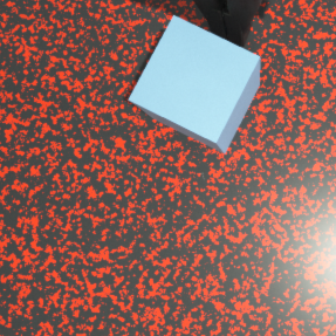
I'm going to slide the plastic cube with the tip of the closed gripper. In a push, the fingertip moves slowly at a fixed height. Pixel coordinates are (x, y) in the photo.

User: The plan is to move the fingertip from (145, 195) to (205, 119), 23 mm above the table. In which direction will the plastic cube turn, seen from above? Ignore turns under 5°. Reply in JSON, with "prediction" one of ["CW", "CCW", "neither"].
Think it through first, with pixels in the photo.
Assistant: In the photo, it goes mostly up.
The center of mass is at (201, 91).
The push's line passes right of the center of mass.
Pushing up, right of the center of mass, turns it counterclockwise.
Answer: {"prediction": "CCW"}
